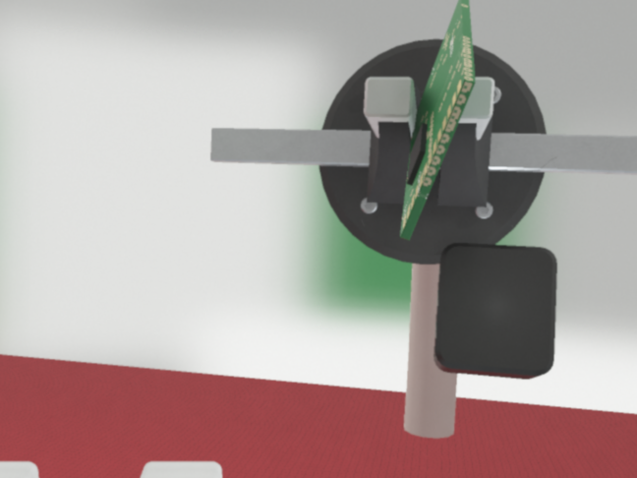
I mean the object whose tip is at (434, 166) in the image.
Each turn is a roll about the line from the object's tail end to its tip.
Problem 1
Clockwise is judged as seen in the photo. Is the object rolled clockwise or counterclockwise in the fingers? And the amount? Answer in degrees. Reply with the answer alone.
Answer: clockwise, 17.2°
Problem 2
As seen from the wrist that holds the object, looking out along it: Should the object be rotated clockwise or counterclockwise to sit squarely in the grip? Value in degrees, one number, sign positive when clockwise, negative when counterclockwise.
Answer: 17.2
